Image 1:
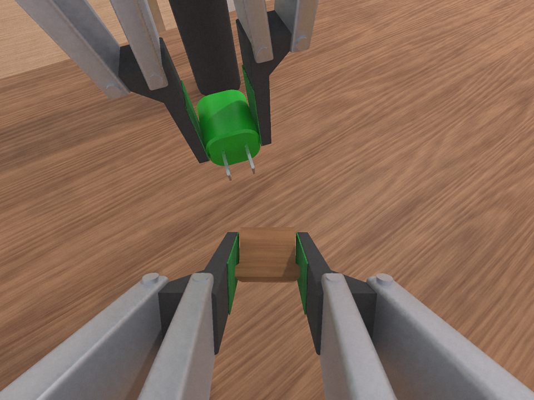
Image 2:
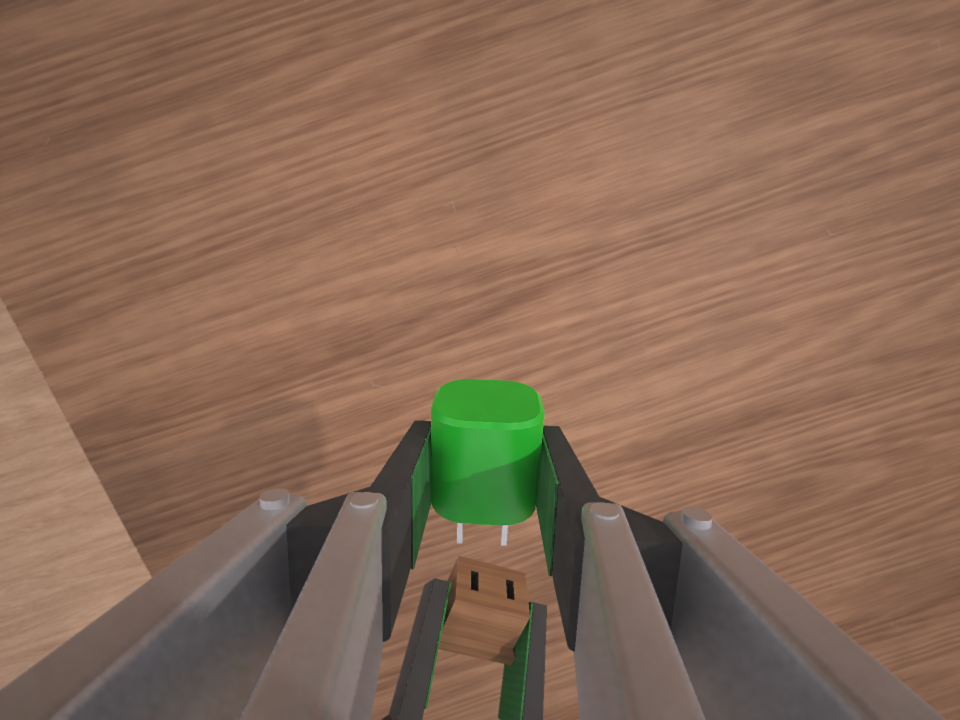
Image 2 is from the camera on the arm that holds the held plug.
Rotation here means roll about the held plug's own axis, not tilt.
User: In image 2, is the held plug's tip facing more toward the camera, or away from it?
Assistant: away
